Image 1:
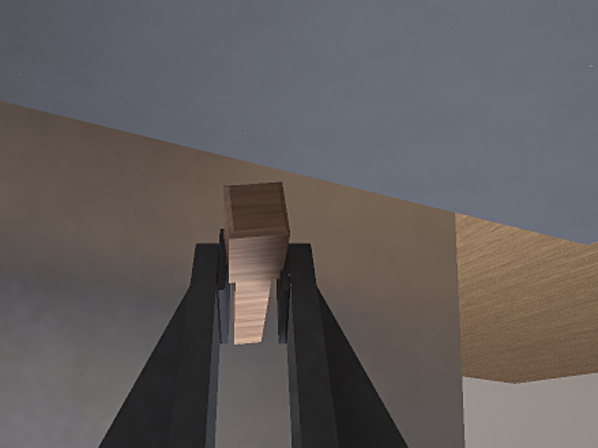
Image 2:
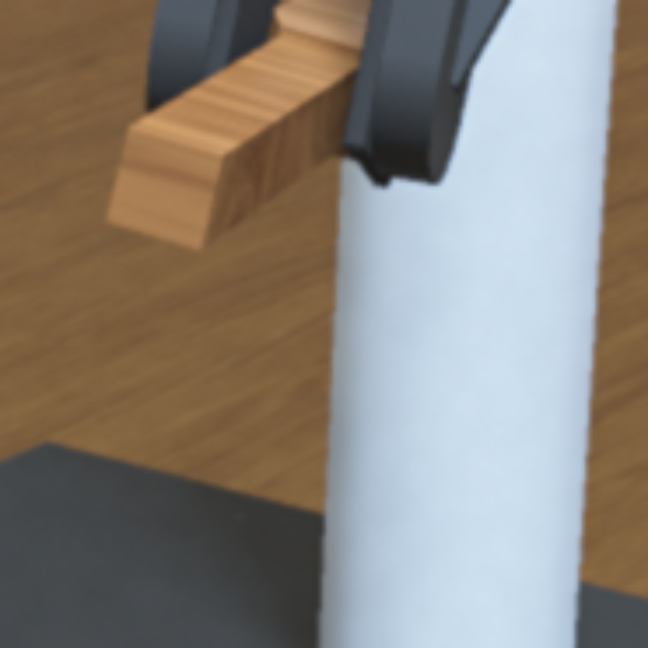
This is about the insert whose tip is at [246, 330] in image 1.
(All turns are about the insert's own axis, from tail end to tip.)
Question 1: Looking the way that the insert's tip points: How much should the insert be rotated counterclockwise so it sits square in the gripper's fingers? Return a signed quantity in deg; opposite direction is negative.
-6
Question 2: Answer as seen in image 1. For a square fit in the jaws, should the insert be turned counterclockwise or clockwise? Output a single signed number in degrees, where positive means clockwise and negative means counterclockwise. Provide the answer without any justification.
6
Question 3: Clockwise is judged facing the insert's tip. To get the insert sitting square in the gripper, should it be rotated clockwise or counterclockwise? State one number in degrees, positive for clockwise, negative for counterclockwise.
-6
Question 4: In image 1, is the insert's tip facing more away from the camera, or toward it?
Away
